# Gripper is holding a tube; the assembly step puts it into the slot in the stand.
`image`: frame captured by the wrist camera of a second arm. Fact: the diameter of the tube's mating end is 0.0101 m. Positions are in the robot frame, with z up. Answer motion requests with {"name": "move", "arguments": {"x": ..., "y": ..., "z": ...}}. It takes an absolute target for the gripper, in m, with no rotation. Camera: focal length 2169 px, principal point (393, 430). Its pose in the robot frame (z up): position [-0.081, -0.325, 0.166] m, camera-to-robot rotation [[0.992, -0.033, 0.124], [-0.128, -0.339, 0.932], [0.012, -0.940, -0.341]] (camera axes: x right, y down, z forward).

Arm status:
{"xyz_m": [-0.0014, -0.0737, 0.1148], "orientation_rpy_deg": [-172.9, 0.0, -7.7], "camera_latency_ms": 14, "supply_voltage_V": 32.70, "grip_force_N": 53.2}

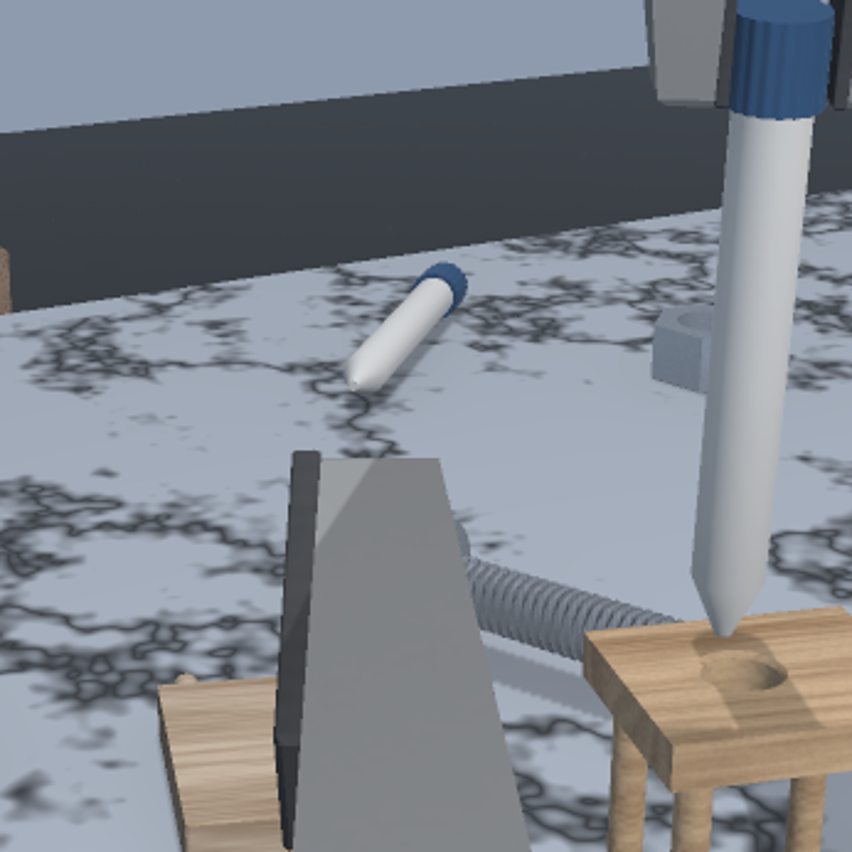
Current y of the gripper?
-0.0737
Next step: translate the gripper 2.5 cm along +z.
{"name": "move", "arguments": {"x": -0.0014, "y": -0.0737, "z": 0.1398}}
